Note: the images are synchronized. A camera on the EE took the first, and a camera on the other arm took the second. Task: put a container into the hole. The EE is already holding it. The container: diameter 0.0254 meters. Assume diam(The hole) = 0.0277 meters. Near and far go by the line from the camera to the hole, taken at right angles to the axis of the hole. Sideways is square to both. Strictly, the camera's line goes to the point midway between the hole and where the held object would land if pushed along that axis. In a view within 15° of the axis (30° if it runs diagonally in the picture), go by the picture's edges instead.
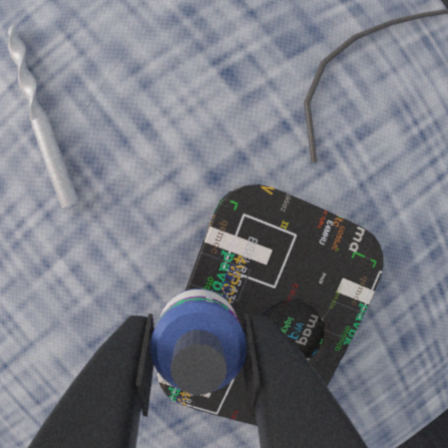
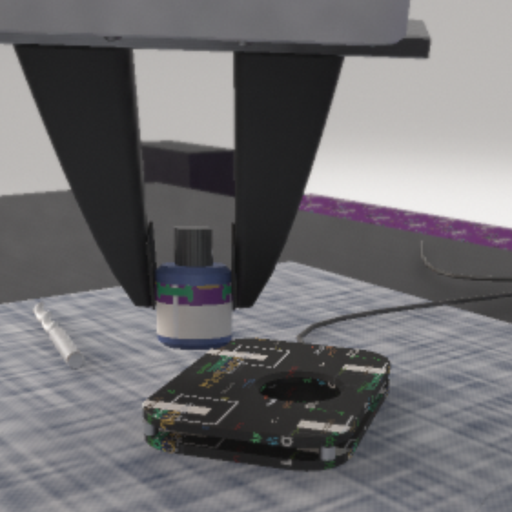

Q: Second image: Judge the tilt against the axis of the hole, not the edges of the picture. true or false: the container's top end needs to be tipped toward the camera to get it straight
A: true
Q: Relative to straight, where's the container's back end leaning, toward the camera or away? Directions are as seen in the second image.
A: It's leaning away from the camera.
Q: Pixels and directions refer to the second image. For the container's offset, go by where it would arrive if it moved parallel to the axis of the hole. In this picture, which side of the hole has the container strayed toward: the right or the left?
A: It has strayed toward the left.
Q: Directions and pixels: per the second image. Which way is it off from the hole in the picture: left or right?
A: Left
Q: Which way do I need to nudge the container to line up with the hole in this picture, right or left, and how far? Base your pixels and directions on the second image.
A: Right, 35.8 mm
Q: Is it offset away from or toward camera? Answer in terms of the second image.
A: Away
